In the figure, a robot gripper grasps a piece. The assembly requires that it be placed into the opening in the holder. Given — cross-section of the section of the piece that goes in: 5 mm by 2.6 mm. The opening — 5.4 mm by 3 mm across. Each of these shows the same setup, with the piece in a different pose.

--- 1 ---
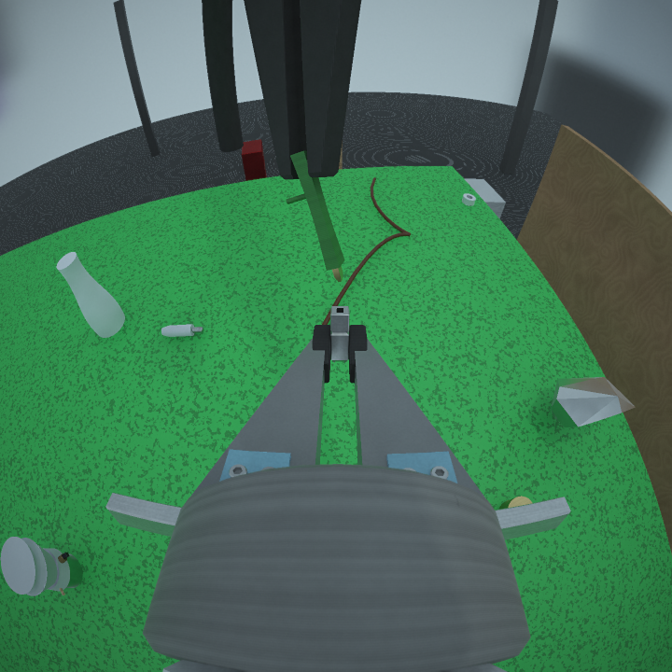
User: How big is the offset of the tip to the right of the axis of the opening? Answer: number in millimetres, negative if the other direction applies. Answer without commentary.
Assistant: 0
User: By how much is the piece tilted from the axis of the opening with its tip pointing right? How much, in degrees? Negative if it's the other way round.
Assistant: 16
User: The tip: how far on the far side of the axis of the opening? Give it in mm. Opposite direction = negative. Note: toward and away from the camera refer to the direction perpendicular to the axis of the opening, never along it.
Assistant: -2
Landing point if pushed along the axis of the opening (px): [340, 312]

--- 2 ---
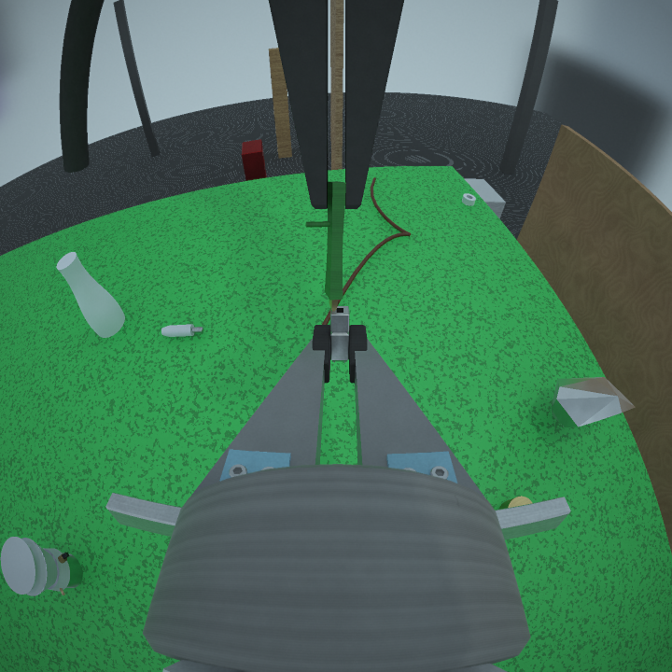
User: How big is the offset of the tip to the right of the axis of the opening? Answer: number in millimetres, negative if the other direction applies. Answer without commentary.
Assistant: -3
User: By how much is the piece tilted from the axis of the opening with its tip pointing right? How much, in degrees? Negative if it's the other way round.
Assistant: -2
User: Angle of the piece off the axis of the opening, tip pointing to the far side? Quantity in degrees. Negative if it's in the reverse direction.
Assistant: 2
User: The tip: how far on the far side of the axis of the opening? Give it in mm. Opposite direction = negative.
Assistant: -1
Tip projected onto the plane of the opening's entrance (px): [333, 310]

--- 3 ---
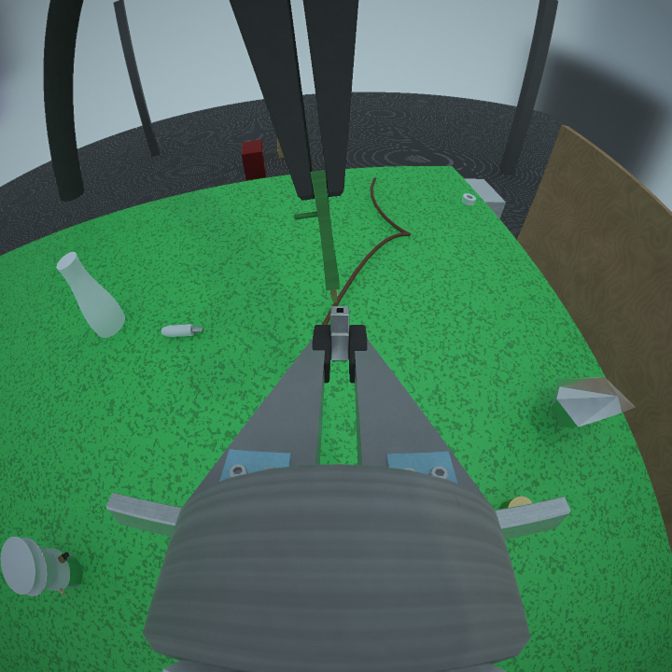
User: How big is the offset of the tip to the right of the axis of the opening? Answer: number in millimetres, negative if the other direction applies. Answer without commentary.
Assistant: -2
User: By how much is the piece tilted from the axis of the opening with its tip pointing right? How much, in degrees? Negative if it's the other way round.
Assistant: 7
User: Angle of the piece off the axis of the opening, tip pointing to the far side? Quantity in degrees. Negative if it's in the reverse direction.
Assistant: 0
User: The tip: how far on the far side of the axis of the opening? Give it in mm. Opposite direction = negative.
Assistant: -2
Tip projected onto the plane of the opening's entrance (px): [335, 312]

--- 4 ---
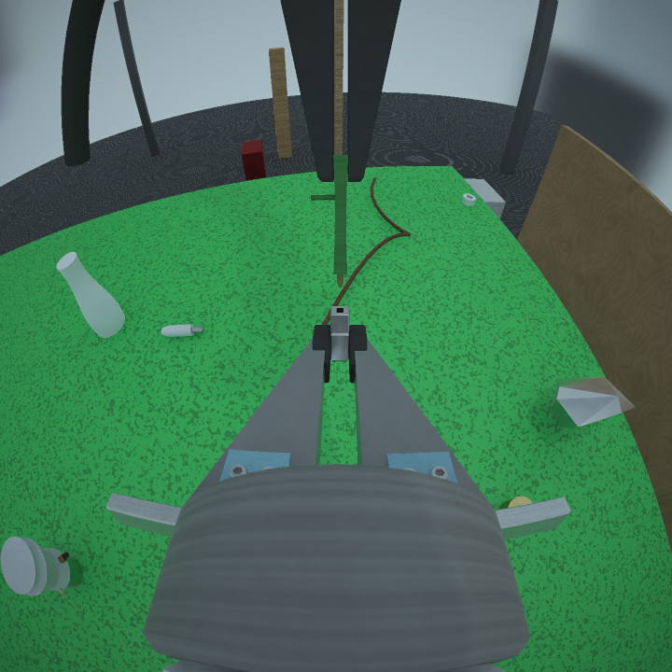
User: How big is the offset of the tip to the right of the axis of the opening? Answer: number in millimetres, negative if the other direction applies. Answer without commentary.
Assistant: 0
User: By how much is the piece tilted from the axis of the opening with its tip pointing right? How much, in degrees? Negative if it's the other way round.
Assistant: 0
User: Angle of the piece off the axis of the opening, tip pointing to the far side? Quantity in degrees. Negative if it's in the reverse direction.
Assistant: 0
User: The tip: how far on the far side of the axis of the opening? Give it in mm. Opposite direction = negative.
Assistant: 0
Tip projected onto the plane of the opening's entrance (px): [340, 310]

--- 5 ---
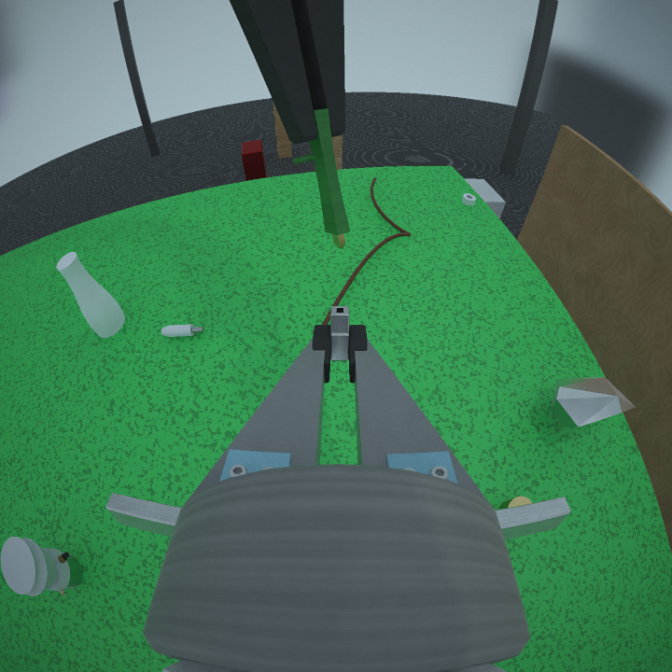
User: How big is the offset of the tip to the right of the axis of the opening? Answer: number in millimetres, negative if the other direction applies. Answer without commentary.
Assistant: 0
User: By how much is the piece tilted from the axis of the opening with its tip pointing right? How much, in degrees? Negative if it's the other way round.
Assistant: 10
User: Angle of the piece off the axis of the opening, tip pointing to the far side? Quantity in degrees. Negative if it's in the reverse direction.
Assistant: 6
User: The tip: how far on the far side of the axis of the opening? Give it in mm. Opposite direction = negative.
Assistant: -4
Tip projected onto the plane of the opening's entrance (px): [340, 313]

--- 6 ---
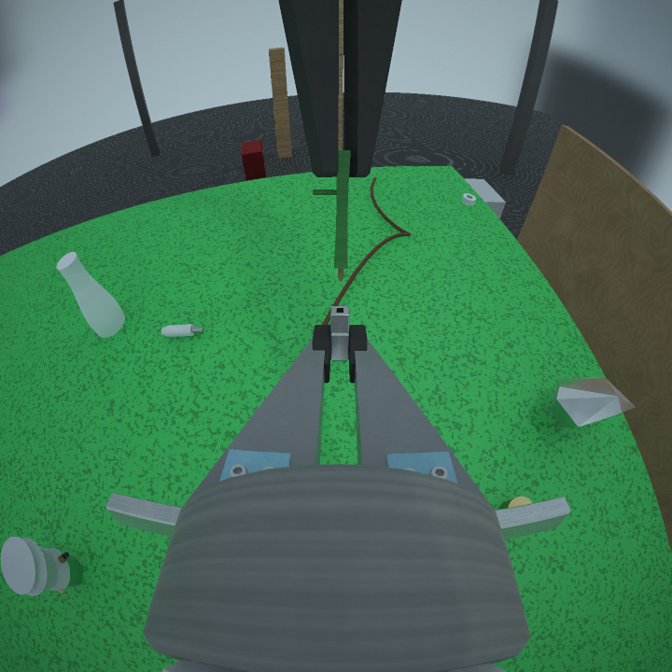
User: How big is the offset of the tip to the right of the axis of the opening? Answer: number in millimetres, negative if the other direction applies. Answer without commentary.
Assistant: 0
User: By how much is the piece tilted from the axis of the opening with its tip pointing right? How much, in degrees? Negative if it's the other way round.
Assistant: -1
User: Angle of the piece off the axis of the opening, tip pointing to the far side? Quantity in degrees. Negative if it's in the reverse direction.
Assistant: 0
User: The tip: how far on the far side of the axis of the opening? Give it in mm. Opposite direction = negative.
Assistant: 2
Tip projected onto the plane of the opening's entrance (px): [340, 308]

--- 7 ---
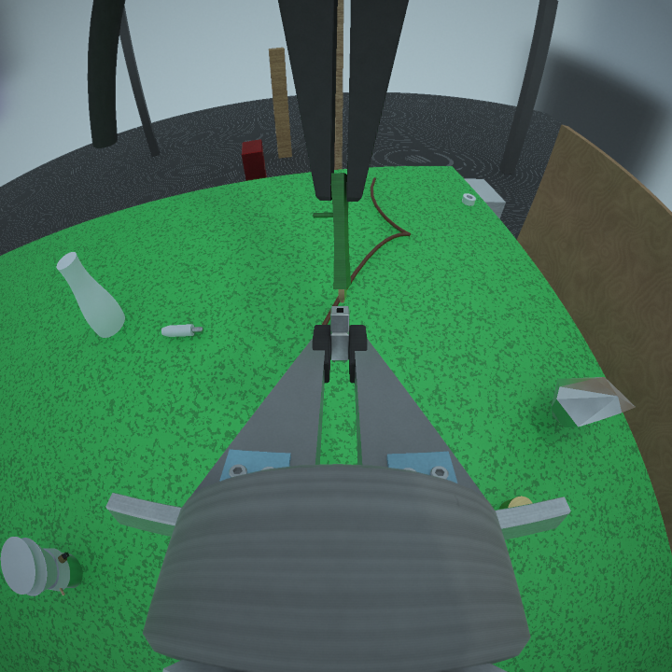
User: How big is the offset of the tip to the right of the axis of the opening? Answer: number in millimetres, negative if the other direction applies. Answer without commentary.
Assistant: 1
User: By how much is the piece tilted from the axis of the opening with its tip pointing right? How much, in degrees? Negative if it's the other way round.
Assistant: 2
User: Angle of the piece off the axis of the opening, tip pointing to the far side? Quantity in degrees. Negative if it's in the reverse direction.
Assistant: -6
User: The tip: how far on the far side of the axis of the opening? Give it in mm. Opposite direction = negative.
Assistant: 0
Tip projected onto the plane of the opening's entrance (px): [342, 310]

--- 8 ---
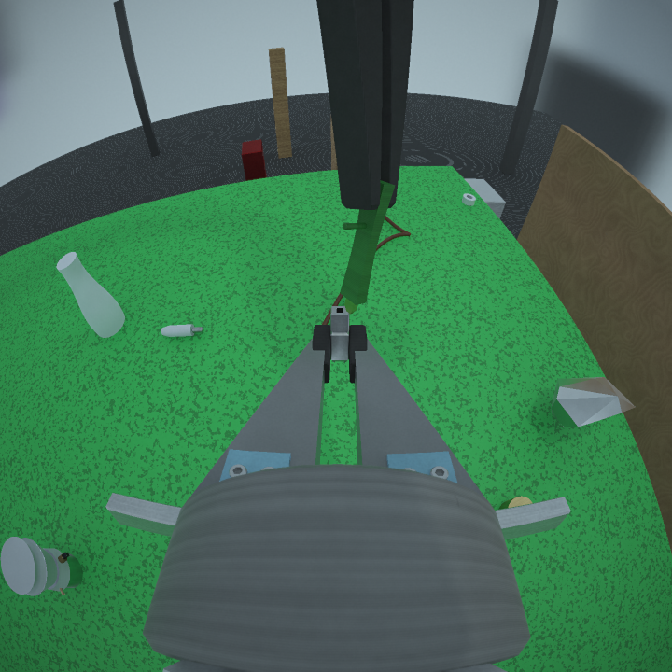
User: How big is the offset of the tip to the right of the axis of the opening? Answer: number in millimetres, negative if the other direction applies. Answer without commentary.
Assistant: 4
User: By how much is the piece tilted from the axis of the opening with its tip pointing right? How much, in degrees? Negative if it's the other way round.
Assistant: -10
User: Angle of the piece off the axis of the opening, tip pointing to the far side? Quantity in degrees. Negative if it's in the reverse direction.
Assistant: 8
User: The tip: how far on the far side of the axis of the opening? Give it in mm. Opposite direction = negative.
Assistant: -8
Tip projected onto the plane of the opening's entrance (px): [349, 317]
